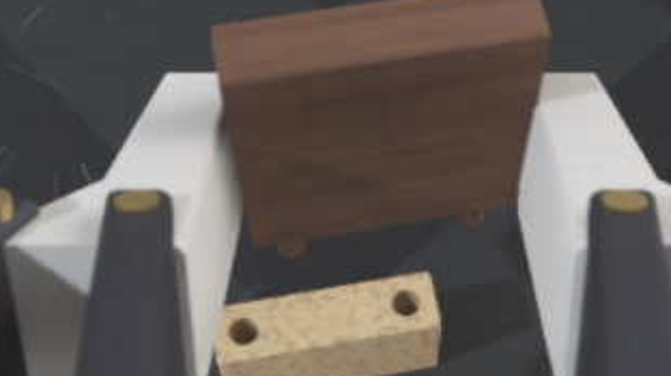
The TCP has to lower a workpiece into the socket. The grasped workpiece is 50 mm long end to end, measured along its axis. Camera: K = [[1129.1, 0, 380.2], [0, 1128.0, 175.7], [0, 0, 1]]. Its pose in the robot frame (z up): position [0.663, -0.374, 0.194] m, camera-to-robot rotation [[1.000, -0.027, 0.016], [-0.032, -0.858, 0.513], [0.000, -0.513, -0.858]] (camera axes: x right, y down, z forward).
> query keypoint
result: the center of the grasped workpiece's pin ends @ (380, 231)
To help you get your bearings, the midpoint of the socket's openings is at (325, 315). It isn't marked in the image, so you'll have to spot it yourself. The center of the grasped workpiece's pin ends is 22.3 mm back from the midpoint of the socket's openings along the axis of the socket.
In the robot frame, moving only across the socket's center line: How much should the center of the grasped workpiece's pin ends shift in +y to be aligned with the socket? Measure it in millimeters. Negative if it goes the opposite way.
-3.8
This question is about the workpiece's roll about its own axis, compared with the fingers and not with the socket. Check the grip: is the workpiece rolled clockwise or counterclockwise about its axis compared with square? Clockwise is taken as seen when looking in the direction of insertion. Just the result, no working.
Counterclockwise
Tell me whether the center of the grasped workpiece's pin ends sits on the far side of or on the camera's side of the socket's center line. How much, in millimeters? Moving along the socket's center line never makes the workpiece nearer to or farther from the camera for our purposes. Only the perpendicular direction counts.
3.6 mm to the far side
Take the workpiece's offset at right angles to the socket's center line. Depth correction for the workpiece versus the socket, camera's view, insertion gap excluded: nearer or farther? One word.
nearer
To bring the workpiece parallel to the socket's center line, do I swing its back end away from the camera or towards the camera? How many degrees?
0°
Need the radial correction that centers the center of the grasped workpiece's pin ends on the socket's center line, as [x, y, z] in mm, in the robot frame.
[-9.4, -3.8, 0.0]
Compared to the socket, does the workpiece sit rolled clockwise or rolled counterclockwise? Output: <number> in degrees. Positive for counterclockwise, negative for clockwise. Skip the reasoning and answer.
0
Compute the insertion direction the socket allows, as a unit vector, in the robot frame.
[0.00, 0.00, -1.00]
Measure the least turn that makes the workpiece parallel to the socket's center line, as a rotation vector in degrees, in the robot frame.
[0, 0, 0]
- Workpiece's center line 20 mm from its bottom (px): (380, 163)
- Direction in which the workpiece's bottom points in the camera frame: [0.00, 0.51, 0.86]
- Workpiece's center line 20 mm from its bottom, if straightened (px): (380, 163)
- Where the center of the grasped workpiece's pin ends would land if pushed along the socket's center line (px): (380, 293)
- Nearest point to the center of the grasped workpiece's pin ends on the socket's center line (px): (319, 255)
